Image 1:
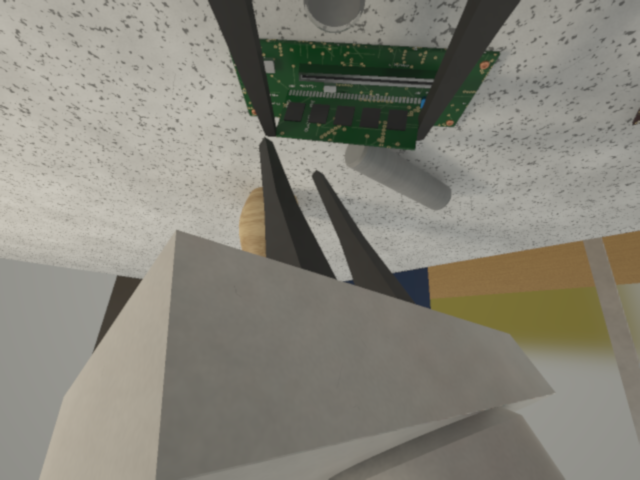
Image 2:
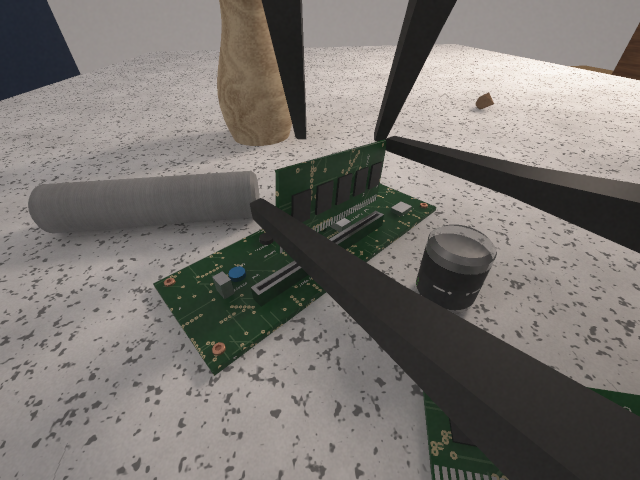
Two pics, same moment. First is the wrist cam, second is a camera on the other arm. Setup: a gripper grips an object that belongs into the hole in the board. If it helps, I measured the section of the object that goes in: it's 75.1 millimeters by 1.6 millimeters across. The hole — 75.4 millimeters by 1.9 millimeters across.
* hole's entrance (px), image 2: (327, 245)

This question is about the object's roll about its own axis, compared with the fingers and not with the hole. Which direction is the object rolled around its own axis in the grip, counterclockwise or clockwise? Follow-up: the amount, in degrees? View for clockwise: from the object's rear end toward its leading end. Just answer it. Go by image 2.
counterclockwise, 8°

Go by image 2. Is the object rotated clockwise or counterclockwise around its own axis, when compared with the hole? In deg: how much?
counterclockwise, 7°

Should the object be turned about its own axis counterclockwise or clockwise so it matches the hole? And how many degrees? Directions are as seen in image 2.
clockwise, 7°

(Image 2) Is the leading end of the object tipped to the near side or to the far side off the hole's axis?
near side

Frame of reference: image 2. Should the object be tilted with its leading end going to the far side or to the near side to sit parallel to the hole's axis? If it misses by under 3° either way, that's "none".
far side
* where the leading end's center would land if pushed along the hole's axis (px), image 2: (335, 234)

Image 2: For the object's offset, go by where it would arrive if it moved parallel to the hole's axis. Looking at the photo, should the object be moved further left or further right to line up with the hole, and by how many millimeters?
Further left, 4 mm

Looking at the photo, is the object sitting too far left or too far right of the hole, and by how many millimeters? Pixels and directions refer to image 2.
Too far right, 4 mm
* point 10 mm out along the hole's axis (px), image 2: (327, 228)
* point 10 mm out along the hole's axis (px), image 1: (369, 94)
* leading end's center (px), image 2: (335, 221)
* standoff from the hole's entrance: 7 mm

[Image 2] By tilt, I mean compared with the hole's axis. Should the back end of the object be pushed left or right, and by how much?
Left, 4°

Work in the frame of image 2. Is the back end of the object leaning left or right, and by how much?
Right, 4°
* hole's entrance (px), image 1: (369, 80)
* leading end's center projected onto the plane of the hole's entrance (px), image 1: (352, 84)
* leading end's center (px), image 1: (352, 94)
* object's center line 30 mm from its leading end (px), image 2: (342, 157)

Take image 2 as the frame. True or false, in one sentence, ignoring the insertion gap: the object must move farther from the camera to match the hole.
False, it must not move farther from the camera.

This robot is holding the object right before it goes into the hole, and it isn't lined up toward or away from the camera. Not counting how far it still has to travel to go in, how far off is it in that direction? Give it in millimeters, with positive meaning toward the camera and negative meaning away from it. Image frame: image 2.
-9 mm
